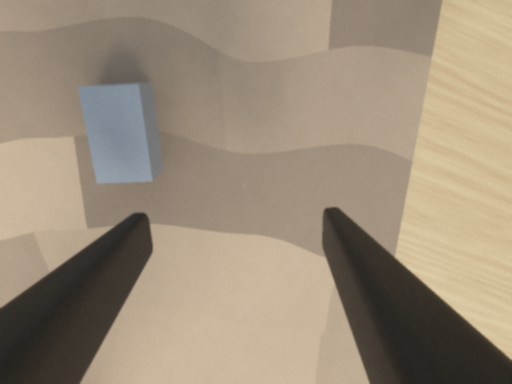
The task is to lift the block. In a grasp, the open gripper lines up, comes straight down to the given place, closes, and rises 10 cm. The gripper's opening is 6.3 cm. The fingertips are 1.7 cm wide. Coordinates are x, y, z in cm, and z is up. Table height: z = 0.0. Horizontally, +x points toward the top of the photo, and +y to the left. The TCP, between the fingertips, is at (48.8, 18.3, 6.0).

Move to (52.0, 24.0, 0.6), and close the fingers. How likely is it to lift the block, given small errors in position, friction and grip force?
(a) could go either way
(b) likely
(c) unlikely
b

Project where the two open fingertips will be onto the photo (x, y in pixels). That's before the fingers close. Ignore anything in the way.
(59, 123) and (189, 119)

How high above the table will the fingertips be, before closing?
0.6 cm

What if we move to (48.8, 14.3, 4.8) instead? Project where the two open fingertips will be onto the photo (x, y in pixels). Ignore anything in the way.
(261, 220) and (420, 215)

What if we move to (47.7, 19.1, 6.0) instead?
(133, 259) and (299, 255)
